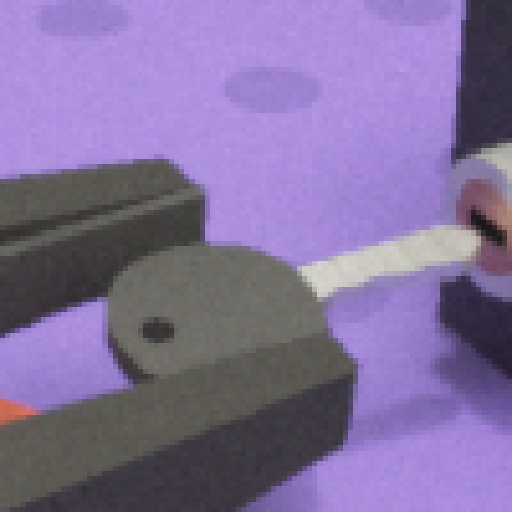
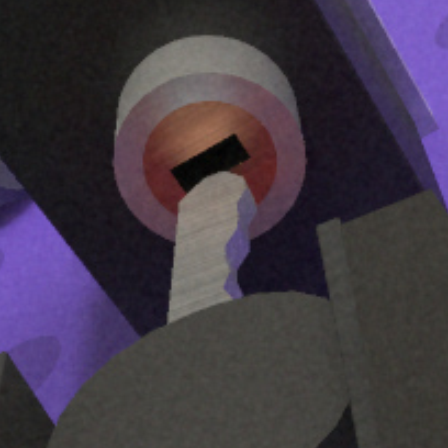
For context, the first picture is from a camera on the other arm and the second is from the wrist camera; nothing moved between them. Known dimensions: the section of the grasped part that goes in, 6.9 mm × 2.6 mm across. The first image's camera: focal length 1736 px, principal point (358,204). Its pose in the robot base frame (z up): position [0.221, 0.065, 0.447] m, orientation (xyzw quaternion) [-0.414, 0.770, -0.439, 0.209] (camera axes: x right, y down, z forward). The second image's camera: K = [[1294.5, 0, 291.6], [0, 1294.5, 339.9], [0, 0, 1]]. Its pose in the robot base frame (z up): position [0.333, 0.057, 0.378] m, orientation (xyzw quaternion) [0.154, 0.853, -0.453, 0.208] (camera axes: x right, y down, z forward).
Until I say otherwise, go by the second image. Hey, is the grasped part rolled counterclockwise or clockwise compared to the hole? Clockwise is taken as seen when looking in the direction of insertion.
Clockwise
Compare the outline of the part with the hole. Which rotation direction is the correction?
Counterclockwise
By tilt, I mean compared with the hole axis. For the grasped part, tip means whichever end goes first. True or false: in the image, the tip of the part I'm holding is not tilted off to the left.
True
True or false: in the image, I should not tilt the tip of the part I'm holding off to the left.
False
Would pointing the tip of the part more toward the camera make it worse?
Yes
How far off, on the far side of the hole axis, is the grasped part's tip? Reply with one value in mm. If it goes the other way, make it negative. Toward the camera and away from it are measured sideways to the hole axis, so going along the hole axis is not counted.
1
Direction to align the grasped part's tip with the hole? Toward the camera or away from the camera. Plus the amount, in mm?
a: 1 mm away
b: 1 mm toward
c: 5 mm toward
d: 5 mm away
b
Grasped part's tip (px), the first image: (475,243)
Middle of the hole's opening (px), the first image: (487,228)
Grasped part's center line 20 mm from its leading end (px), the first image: (338,285)
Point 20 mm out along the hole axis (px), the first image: (356,274)
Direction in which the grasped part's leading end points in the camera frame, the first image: [0.85, -0.24, 0.46]
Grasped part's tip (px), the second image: (219,185)
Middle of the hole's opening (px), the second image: (210,163)
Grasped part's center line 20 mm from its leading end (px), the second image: (214,298)
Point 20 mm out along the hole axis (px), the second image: (215,266)
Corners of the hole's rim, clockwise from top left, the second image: (169,169), (234,132), (251,157), (186,194)
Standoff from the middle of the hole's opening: 2 mm
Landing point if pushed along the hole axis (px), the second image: (219,177)
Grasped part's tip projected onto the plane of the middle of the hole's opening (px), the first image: (486,239)
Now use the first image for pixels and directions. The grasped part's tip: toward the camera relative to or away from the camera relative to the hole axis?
Away
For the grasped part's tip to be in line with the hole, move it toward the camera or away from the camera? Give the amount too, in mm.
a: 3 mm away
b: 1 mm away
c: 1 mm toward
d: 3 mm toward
c
